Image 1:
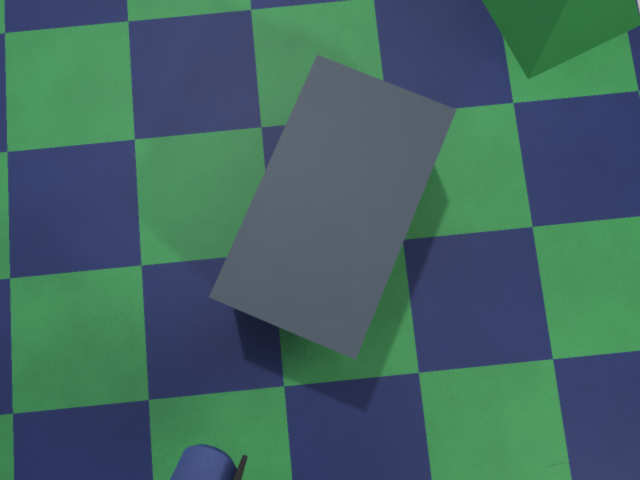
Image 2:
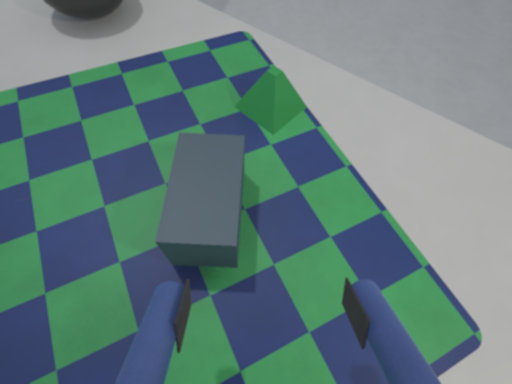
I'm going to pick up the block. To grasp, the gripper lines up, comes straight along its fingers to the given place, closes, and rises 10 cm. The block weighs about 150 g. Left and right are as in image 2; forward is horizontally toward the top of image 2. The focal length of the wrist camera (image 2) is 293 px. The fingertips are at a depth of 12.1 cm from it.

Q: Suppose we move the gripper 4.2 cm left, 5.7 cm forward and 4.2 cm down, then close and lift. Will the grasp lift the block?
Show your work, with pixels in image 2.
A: Open fingertips: (143, 210) and (245, 210)
Their height above the table: 3.5 cm
Way in: clear.
The fingers overlap it by 2.4 cm from their tips.
Width at the pads: 4.7 cm
Once gripped, the pads press on it about 5° from head-on.
Weight: about 150 g
Center of mass: (208, 200)
The pads can hold that.
Answer: Yes

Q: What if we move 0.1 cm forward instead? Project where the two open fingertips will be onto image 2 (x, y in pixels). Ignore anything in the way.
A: (190, 290) and (342, 288)

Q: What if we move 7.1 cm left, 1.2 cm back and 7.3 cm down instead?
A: (87, 336) and (193, 334)

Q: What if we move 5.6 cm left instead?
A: (49, 291) and (207, 289)

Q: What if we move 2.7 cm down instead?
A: (199, 303) and (326, 301)
